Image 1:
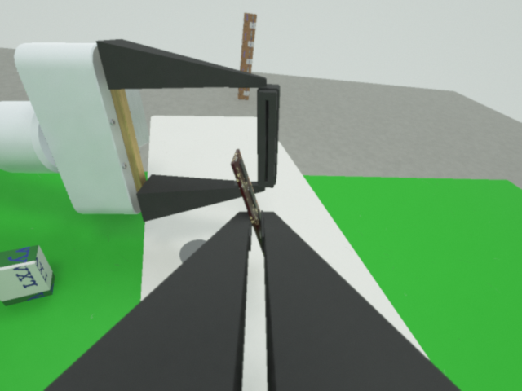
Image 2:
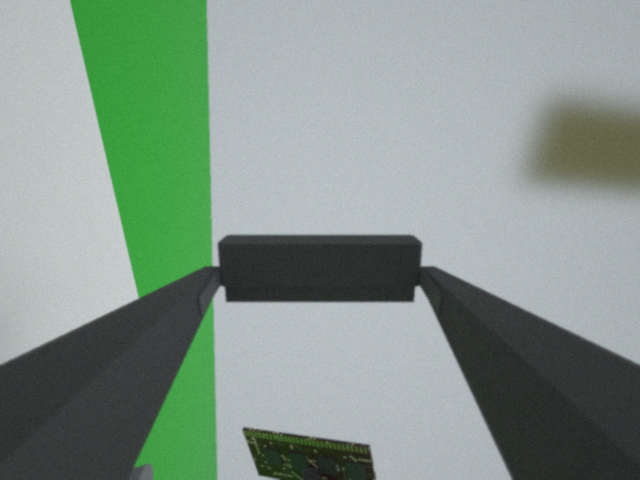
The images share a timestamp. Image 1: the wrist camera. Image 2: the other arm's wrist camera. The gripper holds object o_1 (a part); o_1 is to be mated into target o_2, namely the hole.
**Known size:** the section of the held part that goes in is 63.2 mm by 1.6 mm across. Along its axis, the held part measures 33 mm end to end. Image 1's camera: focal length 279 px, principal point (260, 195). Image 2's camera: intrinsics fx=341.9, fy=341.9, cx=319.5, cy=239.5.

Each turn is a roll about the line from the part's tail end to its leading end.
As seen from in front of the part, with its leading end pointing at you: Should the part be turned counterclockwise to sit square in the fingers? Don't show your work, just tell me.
yes
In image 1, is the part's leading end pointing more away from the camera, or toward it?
away
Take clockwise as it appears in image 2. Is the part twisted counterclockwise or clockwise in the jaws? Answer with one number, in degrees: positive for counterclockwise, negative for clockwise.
-18.3
